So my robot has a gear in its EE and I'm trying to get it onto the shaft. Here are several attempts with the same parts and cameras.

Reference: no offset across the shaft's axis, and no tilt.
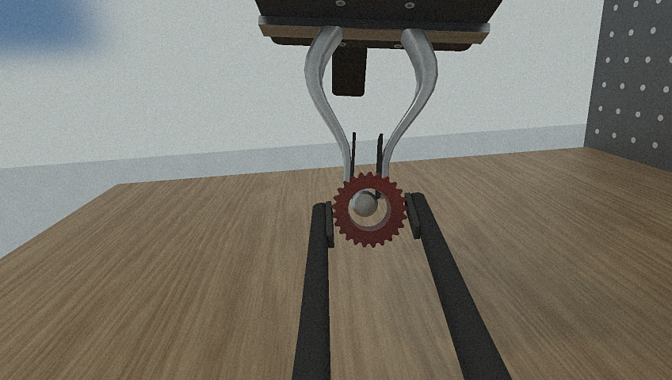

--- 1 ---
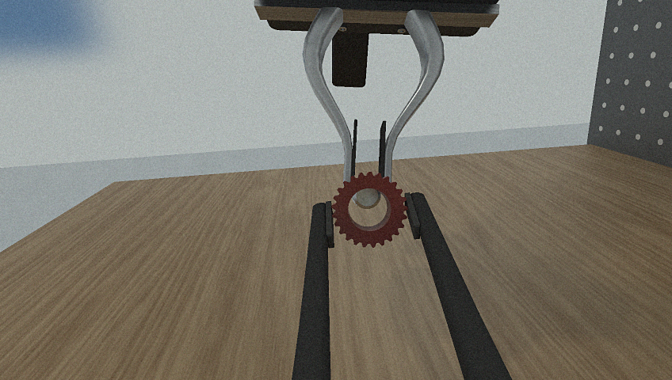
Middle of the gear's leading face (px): [367, 207]
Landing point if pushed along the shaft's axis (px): [365, 205]

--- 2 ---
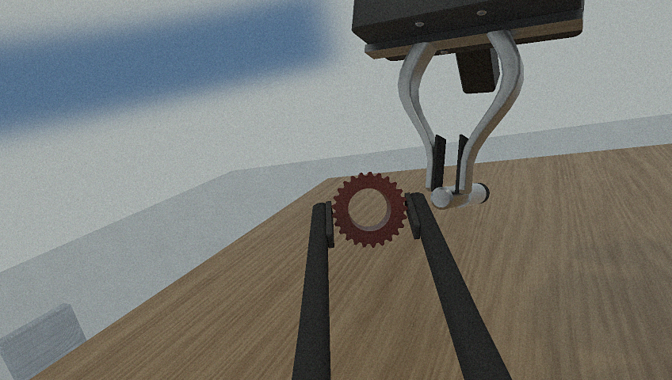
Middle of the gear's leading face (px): [367, 207]
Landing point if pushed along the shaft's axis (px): [426, 199]

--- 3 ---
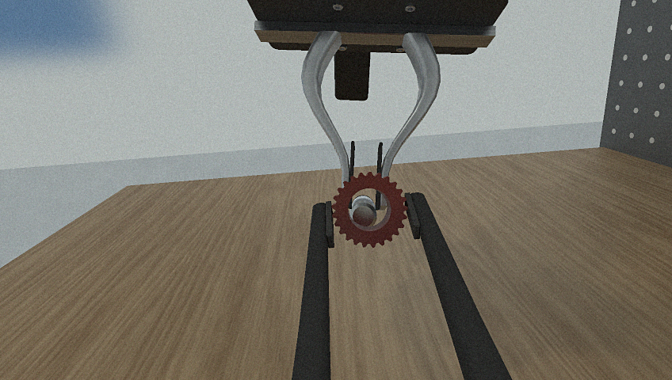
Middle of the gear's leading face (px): [367, 207]
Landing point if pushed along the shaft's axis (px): [366, 204]

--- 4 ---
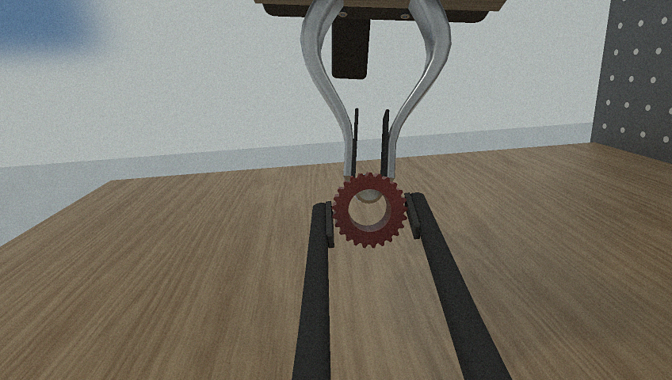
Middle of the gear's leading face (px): [367, 206]
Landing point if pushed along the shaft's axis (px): [366, 205]

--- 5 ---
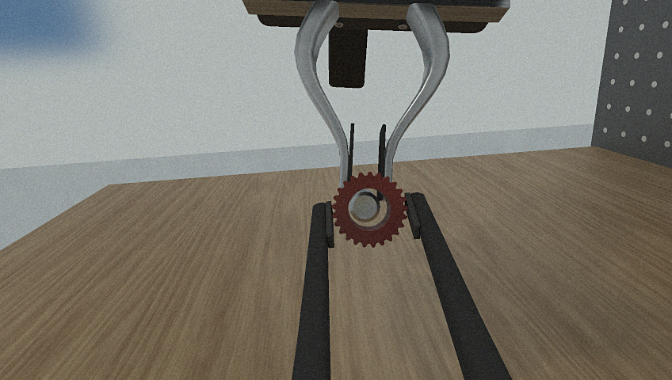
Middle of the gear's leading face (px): [367, 207]
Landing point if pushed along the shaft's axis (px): [367, 207]

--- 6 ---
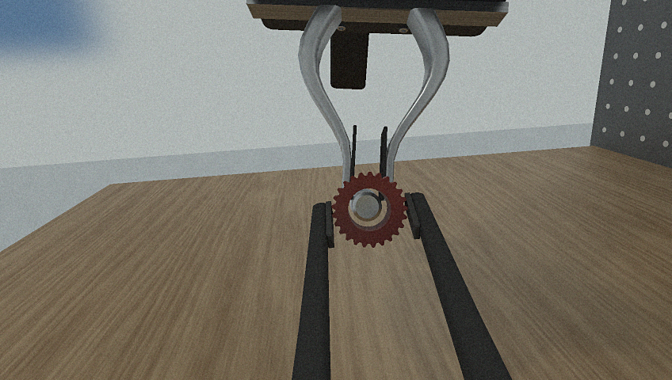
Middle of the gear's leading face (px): [367, 207]
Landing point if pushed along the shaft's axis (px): [367, 206]

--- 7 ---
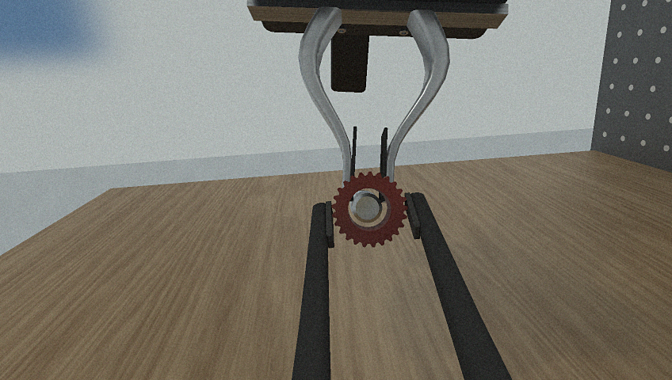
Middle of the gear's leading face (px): [367, 207]
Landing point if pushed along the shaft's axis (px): [367, 207]
